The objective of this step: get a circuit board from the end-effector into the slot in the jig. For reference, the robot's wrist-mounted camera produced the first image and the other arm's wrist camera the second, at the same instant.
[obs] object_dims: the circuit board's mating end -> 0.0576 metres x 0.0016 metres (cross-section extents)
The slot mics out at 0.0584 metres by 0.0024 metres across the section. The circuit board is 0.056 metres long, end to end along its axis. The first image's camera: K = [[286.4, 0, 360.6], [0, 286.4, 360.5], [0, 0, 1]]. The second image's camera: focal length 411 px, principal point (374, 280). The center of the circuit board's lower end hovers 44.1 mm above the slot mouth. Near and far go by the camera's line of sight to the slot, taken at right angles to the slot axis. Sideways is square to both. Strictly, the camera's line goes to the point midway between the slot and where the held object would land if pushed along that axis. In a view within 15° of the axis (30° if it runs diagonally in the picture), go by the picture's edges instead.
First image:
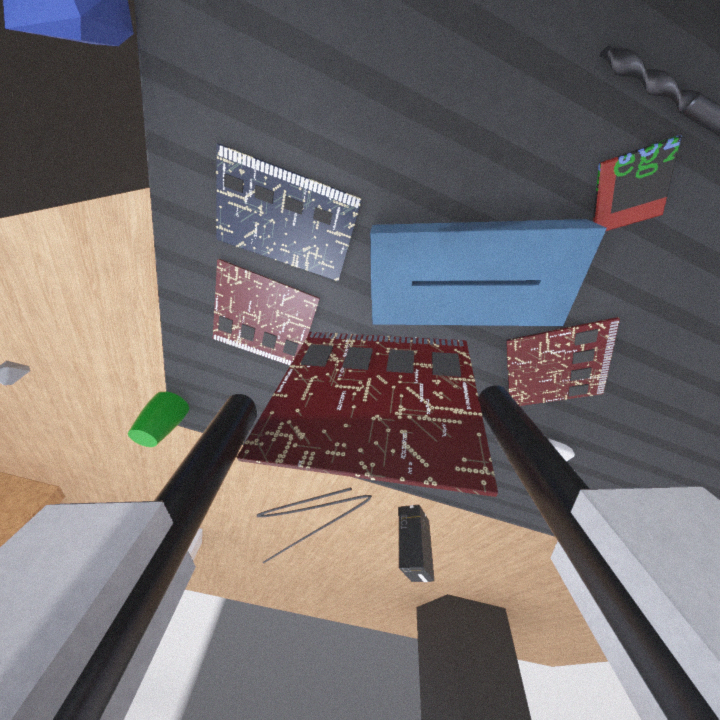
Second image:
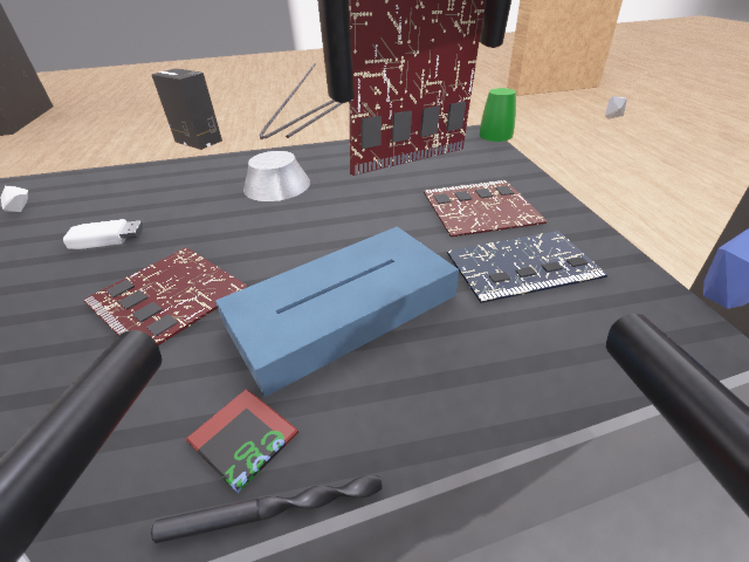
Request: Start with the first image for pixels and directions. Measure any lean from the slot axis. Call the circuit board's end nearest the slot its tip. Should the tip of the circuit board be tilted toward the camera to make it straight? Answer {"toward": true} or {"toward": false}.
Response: {"toward": true}
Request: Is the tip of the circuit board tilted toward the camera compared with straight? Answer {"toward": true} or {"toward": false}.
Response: {"toward": false}
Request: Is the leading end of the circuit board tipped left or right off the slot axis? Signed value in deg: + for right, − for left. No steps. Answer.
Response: +4
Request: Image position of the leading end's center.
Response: (384, 337)
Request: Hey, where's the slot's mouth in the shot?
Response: (474, 283)
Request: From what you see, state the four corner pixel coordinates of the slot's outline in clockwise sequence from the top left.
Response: (412, 281), (540, 280), (539, 285), (411, 286)
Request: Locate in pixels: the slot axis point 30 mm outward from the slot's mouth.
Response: (491, 314)
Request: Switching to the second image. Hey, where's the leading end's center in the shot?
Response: (410, 161)
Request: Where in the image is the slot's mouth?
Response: (338, 284)
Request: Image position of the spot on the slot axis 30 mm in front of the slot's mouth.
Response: (331, 225)
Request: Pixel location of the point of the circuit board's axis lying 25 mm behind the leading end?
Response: (415, 96)
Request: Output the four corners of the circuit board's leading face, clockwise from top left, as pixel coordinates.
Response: (352, 174), (459, 148), (461, 150), (354, 175)
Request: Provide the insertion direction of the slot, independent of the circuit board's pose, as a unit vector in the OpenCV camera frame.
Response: [0.05, 0.78, 0.63]
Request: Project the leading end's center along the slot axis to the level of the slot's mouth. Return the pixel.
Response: (409, 249)
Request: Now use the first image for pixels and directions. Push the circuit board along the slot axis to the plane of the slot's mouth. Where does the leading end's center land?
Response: (387, 288)
